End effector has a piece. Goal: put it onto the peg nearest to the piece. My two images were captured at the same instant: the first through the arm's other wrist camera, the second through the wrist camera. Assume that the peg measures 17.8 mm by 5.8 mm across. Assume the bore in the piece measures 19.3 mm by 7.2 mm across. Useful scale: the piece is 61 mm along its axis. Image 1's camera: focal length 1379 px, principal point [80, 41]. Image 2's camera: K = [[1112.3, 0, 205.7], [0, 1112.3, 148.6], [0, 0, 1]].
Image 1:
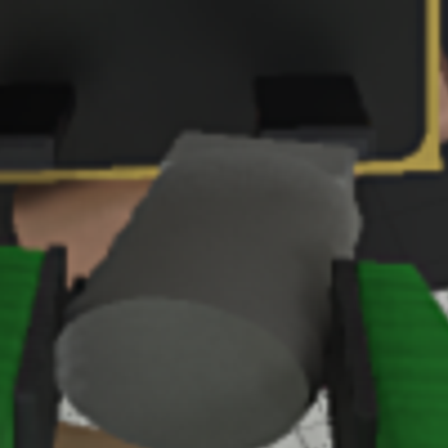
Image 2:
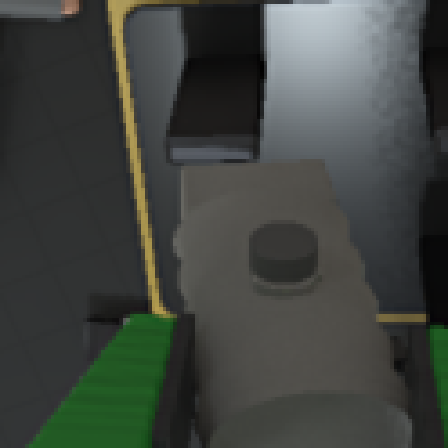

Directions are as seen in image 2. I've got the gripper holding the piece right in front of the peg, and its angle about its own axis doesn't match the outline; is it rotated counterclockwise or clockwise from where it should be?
It's rotated 4° clockwise from where it should be.
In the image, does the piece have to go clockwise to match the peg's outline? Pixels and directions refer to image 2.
No.
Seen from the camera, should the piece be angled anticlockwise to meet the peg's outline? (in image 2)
Yes
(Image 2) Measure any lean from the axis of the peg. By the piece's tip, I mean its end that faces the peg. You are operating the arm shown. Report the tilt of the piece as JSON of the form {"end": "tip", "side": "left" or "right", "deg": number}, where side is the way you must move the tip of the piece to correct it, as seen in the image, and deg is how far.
{"end": "tip", "side": "right", "deg": 10}
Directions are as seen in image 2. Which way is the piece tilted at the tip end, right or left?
Left
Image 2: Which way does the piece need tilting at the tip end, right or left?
Right
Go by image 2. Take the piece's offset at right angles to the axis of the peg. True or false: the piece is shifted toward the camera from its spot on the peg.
True
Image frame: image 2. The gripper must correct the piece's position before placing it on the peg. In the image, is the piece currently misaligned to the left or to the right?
To the right
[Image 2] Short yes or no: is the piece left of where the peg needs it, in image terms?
No
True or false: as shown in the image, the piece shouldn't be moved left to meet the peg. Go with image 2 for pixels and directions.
False
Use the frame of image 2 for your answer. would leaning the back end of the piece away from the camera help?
yes
